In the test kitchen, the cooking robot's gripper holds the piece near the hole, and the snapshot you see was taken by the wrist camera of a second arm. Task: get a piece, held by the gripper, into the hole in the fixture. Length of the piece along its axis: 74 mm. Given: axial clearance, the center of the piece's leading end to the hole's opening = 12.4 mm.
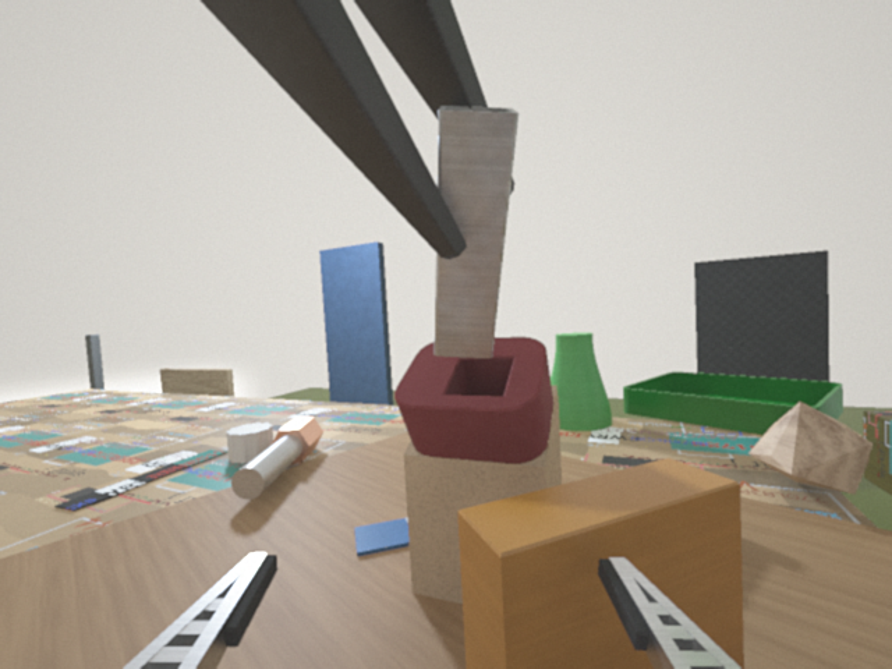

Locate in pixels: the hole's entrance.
[480, 374]
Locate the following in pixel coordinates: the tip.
[463, 341]
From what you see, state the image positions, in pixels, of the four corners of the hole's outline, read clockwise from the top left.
[460, 357], [513, 357], [503, 395], [444, 393]
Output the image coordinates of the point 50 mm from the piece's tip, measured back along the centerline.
[472, 199]
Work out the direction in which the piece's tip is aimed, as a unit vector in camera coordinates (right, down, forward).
[-0.03, 0.85, 0.53]
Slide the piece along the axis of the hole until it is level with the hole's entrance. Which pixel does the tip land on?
[470, 368]
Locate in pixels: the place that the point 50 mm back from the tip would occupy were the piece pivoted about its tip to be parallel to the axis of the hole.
[427, 203]
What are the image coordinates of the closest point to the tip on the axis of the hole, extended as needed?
[473, 347]
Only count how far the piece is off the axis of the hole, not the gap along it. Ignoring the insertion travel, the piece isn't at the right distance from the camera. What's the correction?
Bring it closer to the camera.
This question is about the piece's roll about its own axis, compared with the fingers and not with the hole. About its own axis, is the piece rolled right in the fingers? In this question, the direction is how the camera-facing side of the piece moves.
Yes
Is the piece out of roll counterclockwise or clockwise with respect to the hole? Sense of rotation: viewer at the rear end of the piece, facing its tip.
Counterclockwise
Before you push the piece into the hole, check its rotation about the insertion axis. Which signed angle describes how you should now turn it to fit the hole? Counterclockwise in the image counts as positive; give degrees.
-15.5°
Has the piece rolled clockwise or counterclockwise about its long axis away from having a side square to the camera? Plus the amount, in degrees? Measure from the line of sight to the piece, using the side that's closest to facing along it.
Counterclockwise, 1.9 degrees
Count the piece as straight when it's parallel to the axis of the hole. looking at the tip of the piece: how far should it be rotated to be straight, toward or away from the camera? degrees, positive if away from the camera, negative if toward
-2.6°
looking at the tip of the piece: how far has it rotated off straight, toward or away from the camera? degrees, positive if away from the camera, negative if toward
+2.6°
